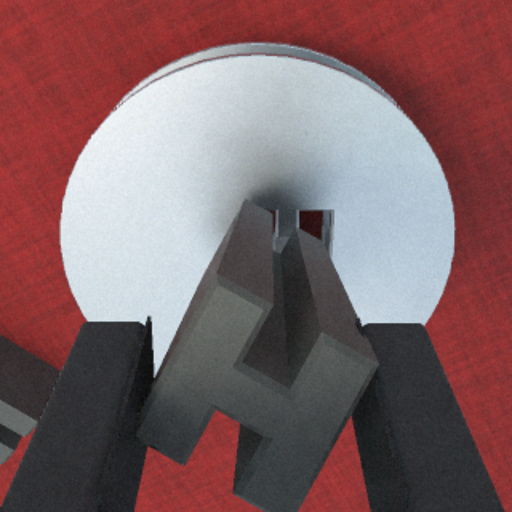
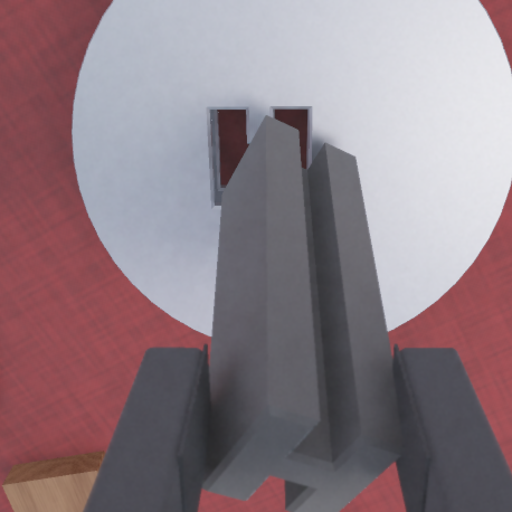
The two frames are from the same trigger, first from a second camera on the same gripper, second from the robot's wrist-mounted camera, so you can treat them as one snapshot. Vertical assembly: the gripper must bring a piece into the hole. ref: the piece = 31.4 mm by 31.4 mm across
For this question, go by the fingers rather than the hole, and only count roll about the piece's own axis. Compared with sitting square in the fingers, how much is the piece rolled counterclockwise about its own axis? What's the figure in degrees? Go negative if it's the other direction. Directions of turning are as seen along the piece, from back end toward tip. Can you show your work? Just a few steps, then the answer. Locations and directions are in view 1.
Across its tip, its midline runs from [227, 238] to [298, 278]
Square in the fingers, that would run from [222, 257] to [303, 258]
So it's rolled about 28° clockwise
So: -28

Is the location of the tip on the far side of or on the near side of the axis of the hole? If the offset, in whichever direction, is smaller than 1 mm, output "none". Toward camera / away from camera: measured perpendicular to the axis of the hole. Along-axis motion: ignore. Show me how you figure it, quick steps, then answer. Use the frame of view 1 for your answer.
View 1: tip at [262, 258], hole at [286, 250]
View 2: tip at [287, 173], hole at [260, 159]
Let g be the gap along the axis, d the offset away from view 1's camera, and s the offset to the right in view 1
s ≈ -8.9 mm
In view 1 it looks 1.8 mm out along the axis: 0.5 g + 0.86 d + 0.03 s = 1.8
In view 2 it looks 2.8 mm out along the axis: 0.23 g - 0.94 d + 0.24 s = 2.8
Solving: g = 9.3 mm, d = -3.0 mm
So: Near side

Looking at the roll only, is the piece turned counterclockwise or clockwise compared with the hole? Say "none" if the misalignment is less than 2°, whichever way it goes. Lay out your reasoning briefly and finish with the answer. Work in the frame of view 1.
Across its tip, its midline runs from [227, 238] to [298, 278]
Matched to the hole, that would run from [222, 257] to [303, 258]
So it's rolled about 28° clockwise
So: Clockwise

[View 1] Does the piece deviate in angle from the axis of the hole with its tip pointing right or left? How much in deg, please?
0°

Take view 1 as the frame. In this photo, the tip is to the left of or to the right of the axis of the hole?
Left

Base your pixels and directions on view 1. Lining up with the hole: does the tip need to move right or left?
Right

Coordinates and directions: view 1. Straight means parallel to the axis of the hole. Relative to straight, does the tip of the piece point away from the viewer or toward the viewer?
away
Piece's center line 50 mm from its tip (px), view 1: [259, 298]
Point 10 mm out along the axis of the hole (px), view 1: [288, 265]
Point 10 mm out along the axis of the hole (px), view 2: [259, 166]
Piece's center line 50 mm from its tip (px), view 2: [292, 276]
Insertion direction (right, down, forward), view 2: [0.02, -0.43, 0.90]
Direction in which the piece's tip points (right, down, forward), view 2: [-0.01, -0.69, 0.72]
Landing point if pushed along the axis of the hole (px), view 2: [287, 166]
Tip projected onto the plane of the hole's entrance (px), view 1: [262, 245]
